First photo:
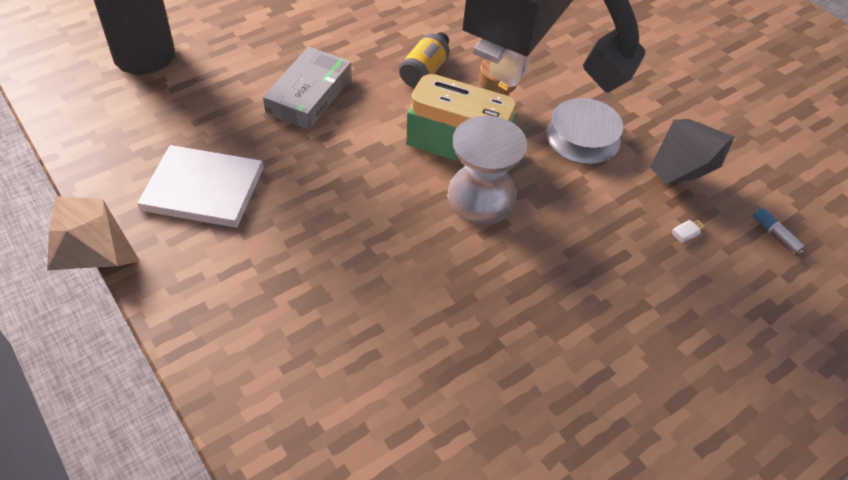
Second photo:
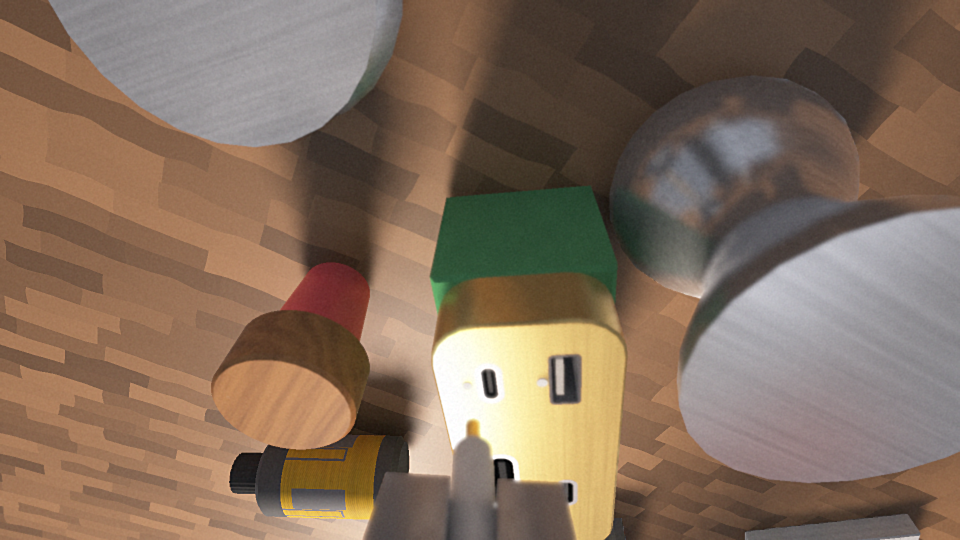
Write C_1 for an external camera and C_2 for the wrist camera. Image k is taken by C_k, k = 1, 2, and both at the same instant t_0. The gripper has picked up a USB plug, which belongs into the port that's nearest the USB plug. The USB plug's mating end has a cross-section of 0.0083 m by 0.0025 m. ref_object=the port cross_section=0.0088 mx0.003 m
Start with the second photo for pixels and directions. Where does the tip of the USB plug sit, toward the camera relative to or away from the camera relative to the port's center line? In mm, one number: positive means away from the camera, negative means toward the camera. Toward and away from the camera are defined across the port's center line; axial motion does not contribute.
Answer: -2

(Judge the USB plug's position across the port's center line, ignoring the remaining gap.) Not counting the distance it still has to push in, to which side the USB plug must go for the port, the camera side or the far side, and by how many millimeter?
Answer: To the far side, 2 mm.

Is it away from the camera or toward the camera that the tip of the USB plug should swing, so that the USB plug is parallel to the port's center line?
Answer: toward

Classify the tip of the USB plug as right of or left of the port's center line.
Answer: left

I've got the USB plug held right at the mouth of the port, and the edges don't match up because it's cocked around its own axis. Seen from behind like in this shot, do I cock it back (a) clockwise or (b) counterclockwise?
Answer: b

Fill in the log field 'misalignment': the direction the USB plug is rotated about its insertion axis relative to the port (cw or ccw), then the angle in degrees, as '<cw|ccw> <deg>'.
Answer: cw 8
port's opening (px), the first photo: (496, 101)
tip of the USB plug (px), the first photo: (503, 87)
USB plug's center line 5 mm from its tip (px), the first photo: (505, 83)
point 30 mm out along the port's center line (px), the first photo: (501, 71)
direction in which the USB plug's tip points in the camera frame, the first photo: [-0.21, 0.48, 0.85]
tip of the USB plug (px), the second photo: (472, 437)
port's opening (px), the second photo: (489, 383)
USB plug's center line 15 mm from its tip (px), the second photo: (471, 513)
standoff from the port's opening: 14 mm
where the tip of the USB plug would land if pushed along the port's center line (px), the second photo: (476, 374)
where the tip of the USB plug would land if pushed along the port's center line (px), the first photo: (500, 100)

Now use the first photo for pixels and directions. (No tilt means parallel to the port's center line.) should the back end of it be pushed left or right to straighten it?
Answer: left

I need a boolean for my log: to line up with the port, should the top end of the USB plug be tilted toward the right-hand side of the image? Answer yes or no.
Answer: no

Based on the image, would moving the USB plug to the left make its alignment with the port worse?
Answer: No

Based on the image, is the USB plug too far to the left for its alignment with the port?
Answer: No
